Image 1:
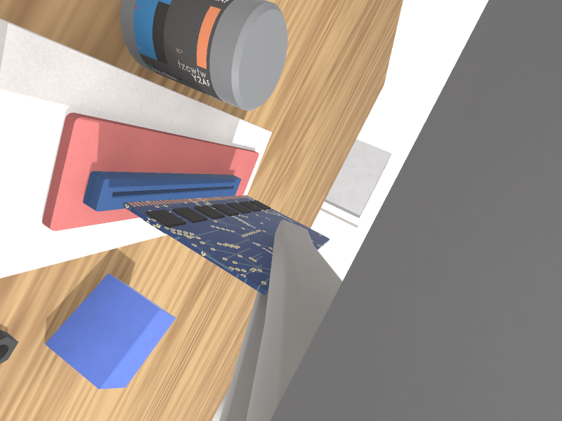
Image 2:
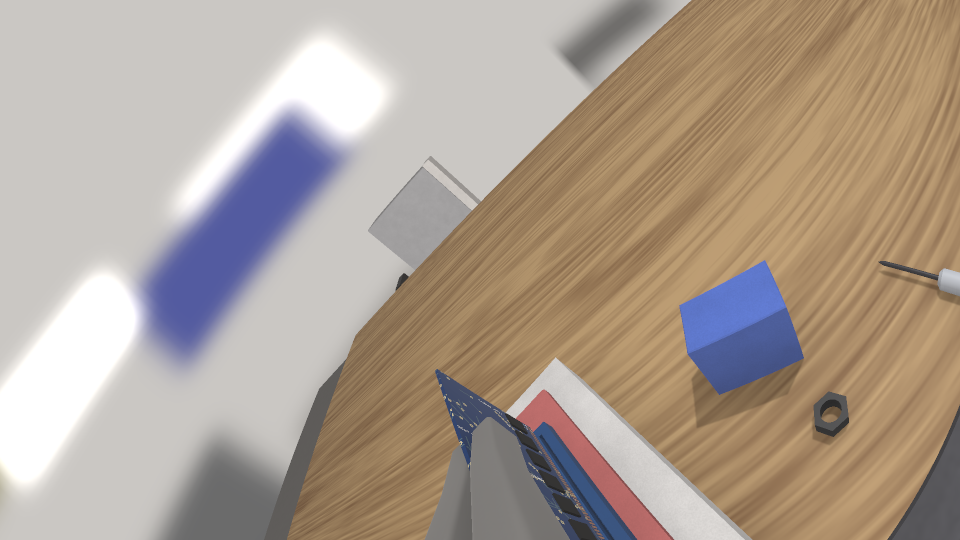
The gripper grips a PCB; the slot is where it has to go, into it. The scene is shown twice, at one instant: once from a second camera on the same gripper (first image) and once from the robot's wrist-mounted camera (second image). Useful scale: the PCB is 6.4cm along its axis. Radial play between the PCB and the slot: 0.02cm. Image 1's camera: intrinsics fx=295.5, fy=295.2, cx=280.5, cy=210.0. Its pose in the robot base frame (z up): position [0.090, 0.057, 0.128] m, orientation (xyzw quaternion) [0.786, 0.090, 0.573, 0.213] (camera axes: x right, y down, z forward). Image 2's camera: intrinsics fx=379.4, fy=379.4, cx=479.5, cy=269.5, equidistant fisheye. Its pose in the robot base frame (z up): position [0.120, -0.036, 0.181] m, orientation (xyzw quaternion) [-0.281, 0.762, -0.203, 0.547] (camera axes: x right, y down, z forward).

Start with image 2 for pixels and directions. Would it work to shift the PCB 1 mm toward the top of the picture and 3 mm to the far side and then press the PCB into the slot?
Yes. It's already straight, so go ahead.
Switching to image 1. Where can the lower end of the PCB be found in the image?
(202, 198)
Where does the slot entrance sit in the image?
(191, 190)
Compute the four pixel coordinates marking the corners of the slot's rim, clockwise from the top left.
(118, 192), (233, 186), (232, 188), (117, 196)
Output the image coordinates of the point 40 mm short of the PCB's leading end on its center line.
(265, 234)
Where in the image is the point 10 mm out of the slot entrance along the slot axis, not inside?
(206, 198)
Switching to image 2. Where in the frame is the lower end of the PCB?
(570, 491)
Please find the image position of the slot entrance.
(579, 494)
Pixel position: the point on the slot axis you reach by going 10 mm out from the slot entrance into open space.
(566, 488)
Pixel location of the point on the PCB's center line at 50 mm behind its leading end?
(488, 453)
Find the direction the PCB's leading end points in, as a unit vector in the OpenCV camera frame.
[0.71, 0.61, 0.35]
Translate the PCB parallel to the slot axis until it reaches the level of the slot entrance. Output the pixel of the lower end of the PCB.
(583, 497)
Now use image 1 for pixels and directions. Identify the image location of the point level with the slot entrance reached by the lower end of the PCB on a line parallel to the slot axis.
(188, 191)
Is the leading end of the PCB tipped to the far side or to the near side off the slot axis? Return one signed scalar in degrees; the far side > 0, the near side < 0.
2
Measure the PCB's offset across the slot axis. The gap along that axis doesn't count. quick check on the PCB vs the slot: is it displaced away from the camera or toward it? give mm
toward the camera, 2 mm
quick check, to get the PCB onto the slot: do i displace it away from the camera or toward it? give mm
away from the camera, 2 mm
